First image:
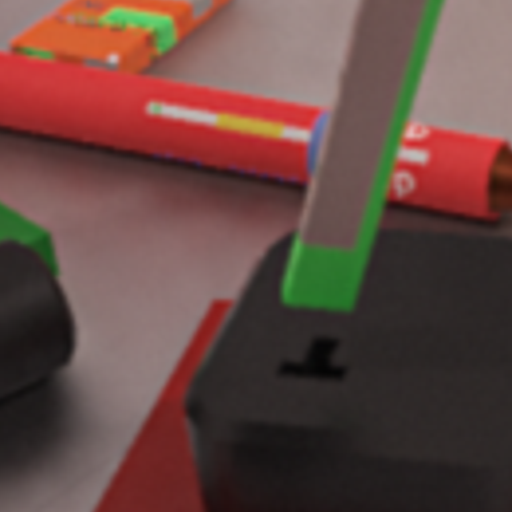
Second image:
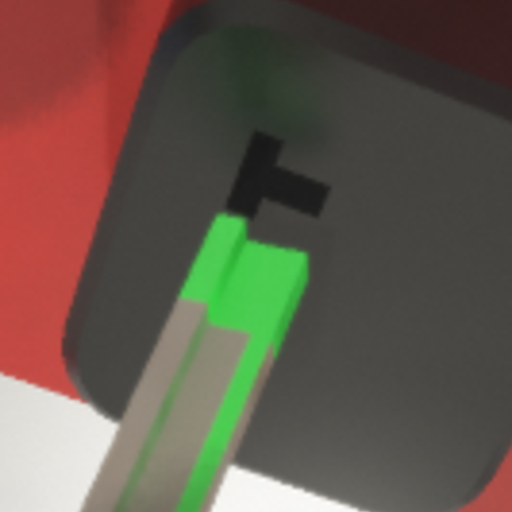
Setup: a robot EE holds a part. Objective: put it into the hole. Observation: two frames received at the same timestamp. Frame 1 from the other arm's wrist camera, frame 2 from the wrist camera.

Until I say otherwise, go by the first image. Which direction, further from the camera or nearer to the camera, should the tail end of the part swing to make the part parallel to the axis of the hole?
Further

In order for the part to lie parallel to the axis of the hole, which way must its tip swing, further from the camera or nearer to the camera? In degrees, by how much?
Nearer, 13°

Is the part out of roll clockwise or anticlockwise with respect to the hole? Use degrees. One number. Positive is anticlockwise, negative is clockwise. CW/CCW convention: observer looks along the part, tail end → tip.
18

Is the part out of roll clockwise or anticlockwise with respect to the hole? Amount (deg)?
Anticlockwise, 18°

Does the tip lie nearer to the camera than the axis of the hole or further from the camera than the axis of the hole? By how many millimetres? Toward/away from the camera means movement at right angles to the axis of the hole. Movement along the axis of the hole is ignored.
Nearer, 0.4 mm

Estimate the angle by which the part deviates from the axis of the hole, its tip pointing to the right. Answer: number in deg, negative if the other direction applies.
-15

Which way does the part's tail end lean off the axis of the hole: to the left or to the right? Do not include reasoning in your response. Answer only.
Right

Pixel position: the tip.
(316, 284)

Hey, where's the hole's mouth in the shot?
(318, 357)

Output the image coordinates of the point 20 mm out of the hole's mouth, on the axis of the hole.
(299, 204)

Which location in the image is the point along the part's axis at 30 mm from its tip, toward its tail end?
(376, 67)

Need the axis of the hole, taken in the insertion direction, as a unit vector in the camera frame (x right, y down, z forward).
[0.01, 0.81, 0.59]

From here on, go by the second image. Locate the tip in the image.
(264, 254)

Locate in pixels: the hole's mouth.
(281, 186)

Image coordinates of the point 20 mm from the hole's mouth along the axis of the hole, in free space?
(256, 315)

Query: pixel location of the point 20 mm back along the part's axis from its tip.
(179, 450)

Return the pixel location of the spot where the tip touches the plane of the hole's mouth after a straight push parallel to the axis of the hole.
(277, 193)

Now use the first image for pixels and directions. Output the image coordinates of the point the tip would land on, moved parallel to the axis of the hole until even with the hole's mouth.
(325, 358)

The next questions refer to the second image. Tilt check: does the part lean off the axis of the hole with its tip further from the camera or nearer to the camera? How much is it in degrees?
Nearer, 18°
